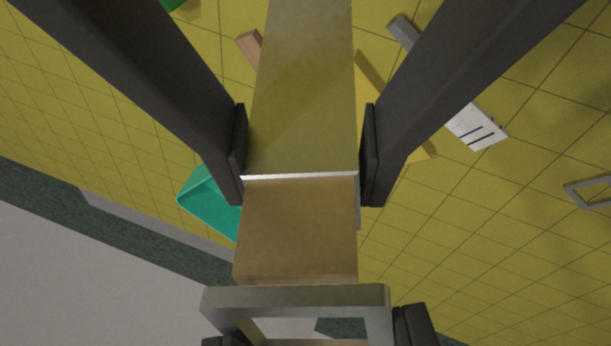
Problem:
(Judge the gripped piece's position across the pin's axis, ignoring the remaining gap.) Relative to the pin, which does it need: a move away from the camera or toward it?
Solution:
toward
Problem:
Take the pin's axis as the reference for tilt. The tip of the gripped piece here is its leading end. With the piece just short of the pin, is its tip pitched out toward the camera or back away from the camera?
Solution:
Back away from the camera
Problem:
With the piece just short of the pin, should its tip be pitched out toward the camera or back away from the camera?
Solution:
Out toward the camera
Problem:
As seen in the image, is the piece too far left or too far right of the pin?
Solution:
Too far right
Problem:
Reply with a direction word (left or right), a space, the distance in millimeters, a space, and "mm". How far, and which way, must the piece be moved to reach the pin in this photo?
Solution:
left 1.7 mm
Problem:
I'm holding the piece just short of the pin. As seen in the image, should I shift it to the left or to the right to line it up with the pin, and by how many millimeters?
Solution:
To the left, 1.7 mm
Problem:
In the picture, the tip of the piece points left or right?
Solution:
right
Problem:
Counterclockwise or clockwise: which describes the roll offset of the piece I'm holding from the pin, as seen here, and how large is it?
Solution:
Counterclockwise, 3.6°.
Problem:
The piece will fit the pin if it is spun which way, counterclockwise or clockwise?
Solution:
clockwise
